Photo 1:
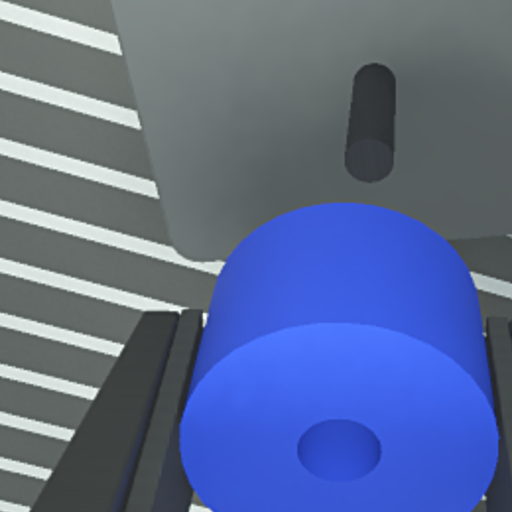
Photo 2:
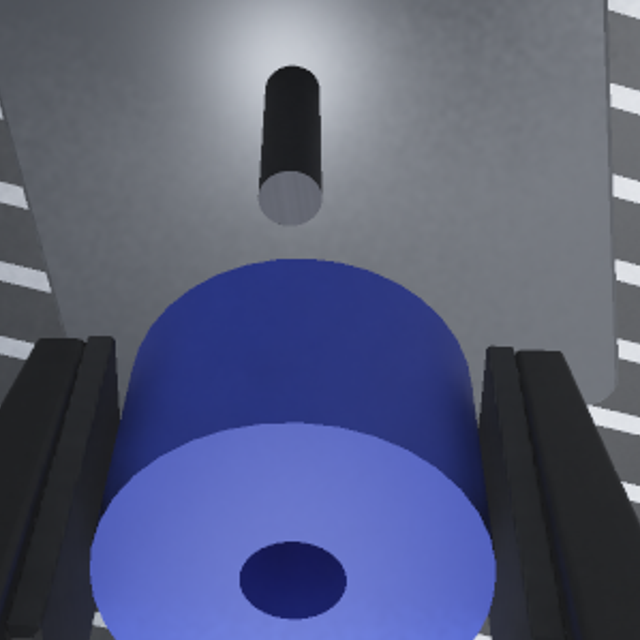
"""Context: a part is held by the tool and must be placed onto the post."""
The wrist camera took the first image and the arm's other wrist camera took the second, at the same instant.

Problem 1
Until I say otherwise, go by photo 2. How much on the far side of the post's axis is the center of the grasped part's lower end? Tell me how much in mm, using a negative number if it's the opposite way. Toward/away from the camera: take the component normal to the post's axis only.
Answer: -1
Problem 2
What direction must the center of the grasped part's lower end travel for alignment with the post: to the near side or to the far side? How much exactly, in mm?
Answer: far side, 1 mm
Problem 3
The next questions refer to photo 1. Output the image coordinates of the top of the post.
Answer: [369, 161]
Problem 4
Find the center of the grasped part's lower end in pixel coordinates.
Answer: [345, 316]
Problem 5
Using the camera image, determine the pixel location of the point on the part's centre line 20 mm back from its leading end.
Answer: [339, 446]
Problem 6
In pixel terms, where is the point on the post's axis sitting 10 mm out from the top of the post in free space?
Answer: [366, 196]
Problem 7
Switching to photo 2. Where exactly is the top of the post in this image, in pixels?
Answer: [290, 198]
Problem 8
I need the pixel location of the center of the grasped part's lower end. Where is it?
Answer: [301, 400]
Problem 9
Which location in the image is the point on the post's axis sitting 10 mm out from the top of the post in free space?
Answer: [289, 247]
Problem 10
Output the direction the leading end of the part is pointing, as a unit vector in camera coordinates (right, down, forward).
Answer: [0.00, -0.48, 0.88]
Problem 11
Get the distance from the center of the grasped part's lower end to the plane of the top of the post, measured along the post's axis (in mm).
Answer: 35 mm
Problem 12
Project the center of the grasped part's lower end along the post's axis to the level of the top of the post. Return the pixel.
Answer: [302, 193]
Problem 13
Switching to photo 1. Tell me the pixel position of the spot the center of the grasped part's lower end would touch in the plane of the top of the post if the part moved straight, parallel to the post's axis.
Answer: [359, 165]
